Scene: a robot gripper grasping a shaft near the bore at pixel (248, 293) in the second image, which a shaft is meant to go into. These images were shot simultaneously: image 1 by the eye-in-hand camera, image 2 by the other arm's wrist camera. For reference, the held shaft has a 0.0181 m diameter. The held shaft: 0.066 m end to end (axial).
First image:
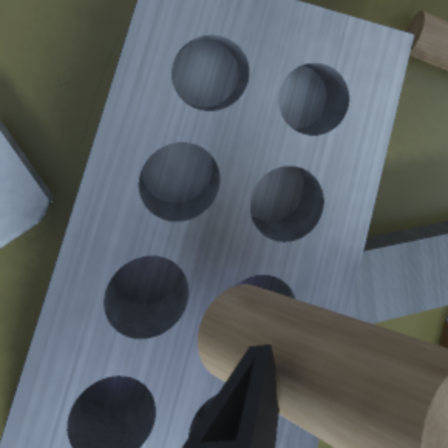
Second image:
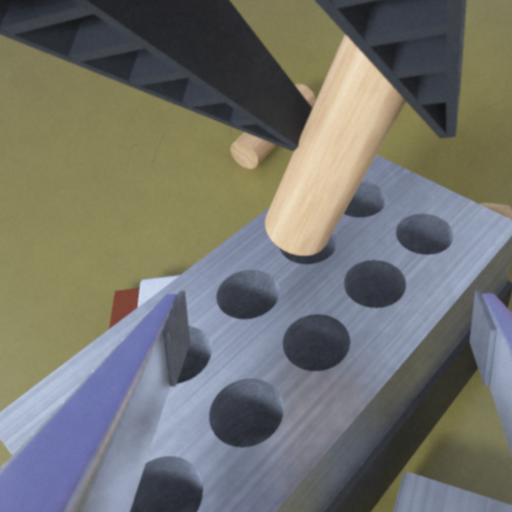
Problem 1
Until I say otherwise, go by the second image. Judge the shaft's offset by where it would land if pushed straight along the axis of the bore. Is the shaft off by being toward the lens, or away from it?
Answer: Toward the lens, 9 mm.

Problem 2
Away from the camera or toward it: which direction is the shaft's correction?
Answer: Away from the camera.

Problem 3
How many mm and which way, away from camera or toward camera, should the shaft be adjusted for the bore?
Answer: 9 mm away from the camera.

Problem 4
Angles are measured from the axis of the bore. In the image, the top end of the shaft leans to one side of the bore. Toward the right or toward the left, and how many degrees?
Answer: Toward the right, 20°

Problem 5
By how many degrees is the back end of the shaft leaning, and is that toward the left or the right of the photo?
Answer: 20°, toward the right.

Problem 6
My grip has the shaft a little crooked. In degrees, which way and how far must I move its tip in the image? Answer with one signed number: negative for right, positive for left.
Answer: -20°

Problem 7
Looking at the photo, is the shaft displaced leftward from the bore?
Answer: No

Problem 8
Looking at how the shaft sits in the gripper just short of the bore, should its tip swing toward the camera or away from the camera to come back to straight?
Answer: Its tip should swing 8° toward the camera.

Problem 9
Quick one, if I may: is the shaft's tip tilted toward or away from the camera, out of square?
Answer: Away
